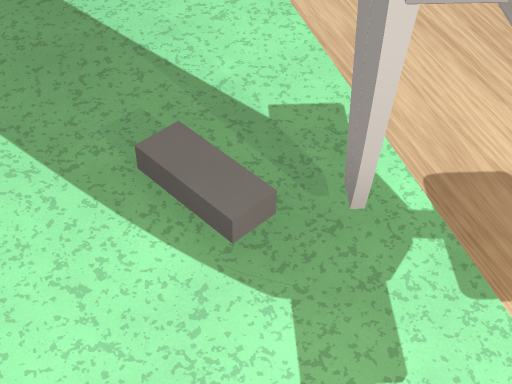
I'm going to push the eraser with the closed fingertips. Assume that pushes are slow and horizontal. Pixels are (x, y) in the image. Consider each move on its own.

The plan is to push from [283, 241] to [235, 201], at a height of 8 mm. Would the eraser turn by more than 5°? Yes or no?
No

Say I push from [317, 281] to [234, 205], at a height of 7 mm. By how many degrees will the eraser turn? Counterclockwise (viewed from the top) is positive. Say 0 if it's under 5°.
0

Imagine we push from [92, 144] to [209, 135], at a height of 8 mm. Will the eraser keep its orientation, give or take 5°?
No

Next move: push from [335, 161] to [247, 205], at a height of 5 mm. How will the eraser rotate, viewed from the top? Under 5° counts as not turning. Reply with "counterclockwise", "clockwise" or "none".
clockwise

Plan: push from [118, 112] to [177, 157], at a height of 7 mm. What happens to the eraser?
It slides along with almost no turn.

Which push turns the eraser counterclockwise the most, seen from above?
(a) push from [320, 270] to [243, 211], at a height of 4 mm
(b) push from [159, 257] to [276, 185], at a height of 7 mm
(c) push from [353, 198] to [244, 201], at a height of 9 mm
(b)

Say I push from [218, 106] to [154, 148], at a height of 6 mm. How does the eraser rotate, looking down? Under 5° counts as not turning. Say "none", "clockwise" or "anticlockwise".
anticlockwise

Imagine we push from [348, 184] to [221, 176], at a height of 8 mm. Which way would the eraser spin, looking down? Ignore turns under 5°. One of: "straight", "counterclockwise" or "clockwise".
clockwise

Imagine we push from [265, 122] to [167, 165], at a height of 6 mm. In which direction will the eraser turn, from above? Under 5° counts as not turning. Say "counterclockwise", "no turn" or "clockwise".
counterclockwise

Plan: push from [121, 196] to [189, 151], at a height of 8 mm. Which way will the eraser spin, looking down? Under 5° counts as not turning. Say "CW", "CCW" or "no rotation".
CW

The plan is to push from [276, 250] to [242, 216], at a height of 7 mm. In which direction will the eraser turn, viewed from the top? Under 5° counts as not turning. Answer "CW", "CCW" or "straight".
straight
